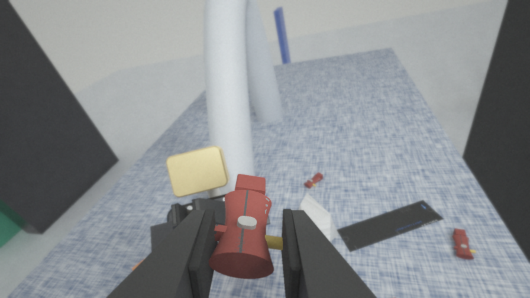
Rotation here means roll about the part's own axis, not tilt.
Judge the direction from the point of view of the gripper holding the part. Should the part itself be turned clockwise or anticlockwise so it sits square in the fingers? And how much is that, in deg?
Anticlockwise, 10 degrees
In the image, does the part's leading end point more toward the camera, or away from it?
Away
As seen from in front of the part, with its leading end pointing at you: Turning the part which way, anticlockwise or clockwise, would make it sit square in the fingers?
Clockwise
